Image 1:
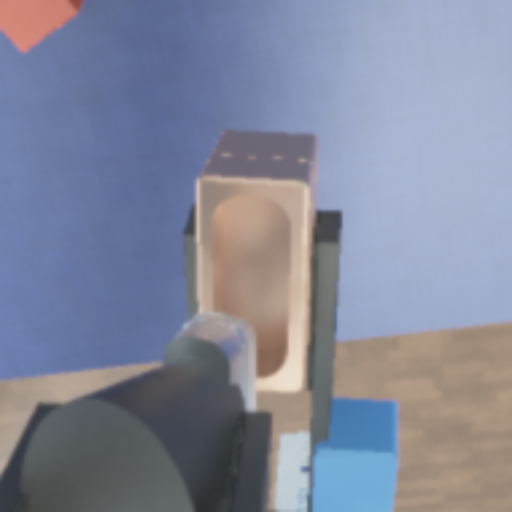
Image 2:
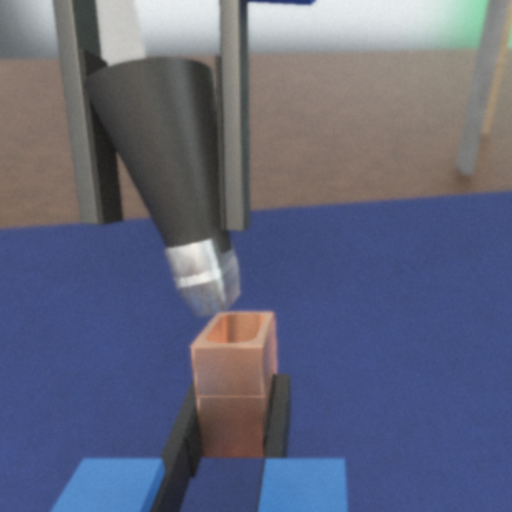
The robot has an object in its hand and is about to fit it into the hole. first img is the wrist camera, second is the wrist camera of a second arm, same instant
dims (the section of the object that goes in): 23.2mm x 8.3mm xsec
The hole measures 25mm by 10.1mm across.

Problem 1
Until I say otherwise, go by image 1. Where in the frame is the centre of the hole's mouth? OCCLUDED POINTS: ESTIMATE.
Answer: x=251, y=291

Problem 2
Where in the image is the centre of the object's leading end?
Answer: x=231, y=383

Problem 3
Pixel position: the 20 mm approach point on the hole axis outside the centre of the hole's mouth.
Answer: x=231, y=357

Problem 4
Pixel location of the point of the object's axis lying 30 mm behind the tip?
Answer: x=138, y=503

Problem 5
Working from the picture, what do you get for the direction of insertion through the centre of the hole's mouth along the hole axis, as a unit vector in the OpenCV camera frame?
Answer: [0.07, -0.55, 0.83]

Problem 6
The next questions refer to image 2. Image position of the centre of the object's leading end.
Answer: x=218, y=304

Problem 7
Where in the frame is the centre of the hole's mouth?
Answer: x=237, y=326

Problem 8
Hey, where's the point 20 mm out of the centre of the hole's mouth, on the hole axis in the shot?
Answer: x=230, y=227

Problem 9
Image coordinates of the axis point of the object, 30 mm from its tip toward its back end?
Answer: x=167, y=130

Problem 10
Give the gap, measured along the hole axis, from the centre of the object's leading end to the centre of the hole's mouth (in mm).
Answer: 6.9 mm

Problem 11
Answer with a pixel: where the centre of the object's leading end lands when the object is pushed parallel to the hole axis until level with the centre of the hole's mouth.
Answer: x=221, y=339

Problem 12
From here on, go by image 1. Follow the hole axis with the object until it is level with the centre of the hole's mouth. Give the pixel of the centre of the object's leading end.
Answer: x=238, y=360

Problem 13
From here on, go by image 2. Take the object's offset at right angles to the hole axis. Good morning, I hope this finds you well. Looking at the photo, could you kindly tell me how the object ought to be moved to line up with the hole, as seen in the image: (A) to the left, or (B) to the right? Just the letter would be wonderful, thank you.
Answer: B

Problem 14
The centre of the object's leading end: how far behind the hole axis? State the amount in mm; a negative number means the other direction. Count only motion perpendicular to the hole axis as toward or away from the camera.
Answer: -9.4

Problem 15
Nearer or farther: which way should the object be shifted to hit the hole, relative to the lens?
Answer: Farther

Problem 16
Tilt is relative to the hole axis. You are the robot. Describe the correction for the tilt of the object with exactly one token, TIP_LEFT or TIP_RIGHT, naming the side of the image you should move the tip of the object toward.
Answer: TIP_LEFT

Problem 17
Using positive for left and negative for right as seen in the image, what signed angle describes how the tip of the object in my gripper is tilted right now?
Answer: -12.0°
